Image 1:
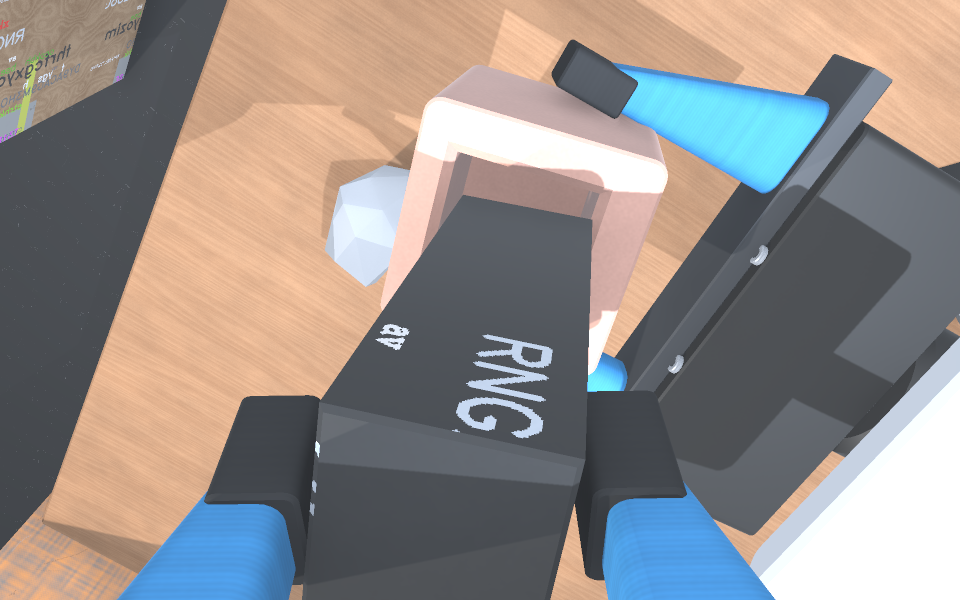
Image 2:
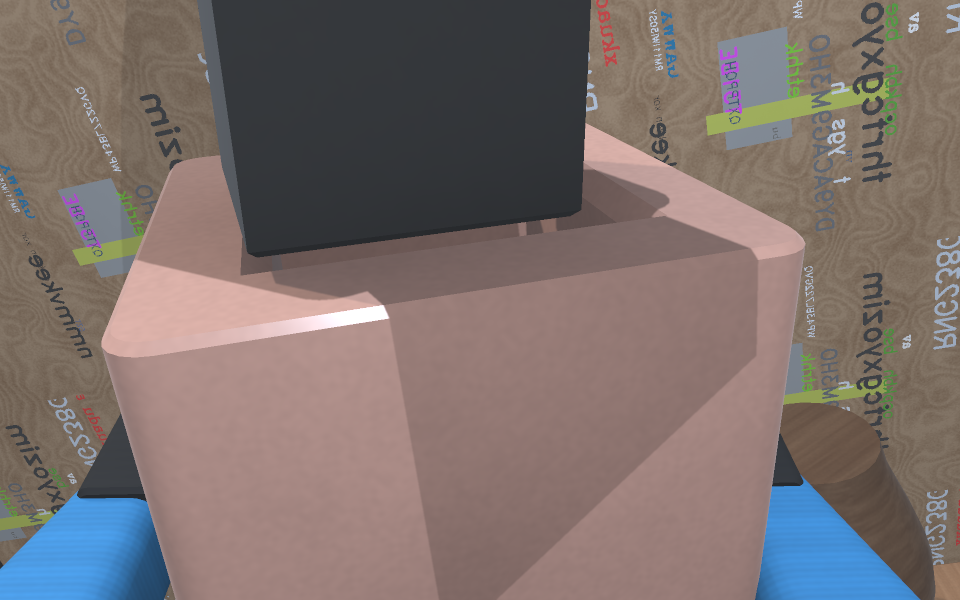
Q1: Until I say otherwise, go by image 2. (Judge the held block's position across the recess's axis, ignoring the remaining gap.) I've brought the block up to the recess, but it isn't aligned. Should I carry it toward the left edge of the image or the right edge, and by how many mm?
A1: The right edge, 3.8 mm
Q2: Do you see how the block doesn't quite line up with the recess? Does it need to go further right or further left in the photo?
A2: It needs to go further right.
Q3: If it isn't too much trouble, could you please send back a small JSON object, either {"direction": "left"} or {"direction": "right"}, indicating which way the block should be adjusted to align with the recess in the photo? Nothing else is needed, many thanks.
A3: {"direction": "right"}
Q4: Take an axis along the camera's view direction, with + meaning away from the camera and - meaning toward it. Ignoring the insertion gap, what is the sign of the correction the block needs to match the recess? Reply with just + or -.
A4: +
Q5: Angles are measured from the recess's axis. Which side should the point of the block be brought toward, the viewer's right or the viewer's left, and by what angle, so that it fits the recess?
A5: The viewer's right, 2.4°
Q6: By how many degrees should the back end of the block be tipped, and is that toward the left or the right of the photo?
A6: 2.4°, toward the left.
